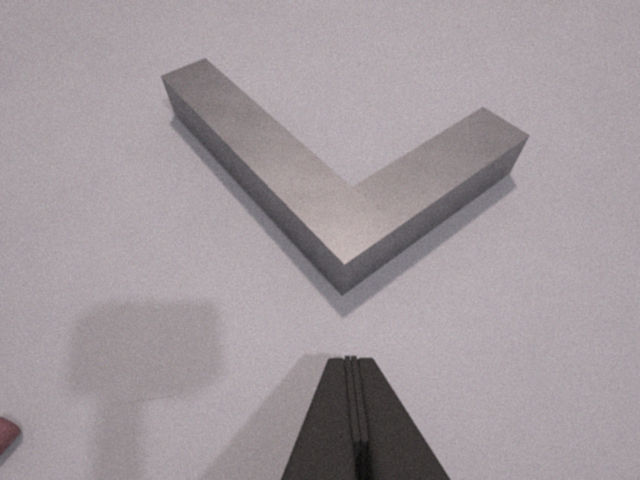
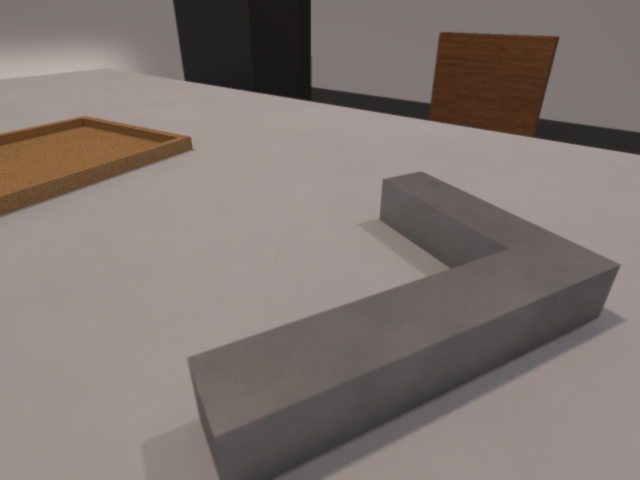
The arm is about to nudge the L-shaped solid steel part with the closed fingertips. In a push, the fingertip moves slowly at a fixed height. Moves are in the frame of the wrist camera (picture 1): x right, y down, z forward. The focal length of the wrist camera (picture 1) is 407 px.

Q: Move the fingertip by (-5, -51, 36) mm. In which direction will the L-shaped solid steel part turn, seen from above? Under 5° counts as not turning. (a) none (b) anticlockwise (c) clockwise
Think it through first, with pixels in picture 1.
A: The push goes from (350, 374) to (331, 221).
In picture 1, it goes mostly up.
The center of mass is at (324, 166). Projected to the push's height, it's at (324, 157).
The push's line passes through the center of mass.
Pushing up, through the center of mass, slides it with almost no turn.
Answer: a

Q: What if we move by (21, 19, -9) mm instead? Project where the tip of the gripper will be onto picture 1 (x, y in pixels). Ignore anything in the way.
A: (420, 447)

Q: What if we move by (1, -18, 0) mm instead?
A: (351, 319)
